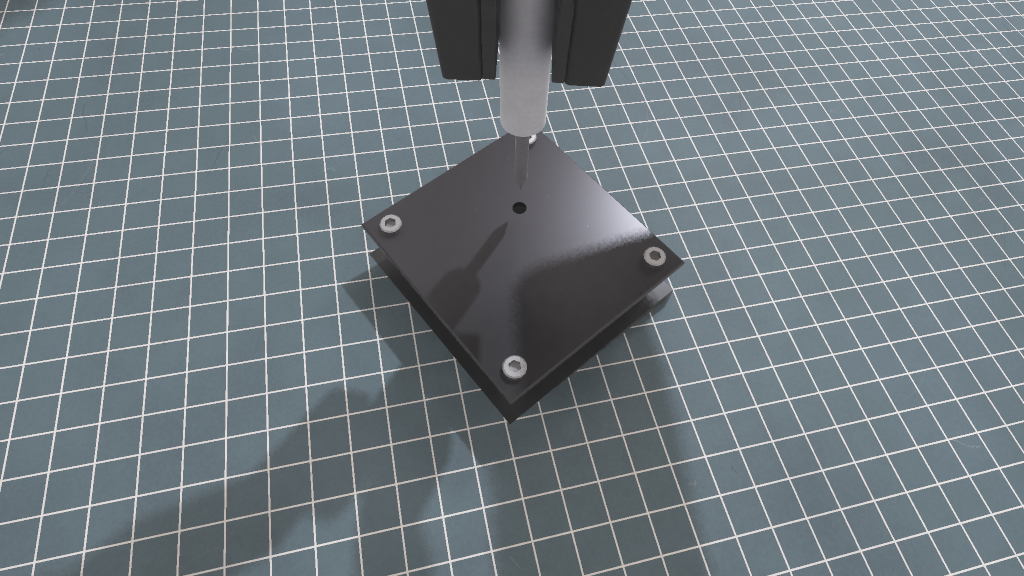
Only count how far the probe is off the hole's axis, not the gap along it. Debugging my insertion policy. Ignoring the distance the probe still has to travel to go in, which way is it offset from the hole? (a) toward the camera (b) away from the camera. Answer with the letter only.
b
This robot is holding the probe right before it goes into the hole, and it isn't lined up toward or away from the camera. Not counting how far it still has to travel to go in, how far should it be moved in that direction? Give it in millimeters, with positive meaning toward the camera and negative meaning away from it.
+0.8 mm
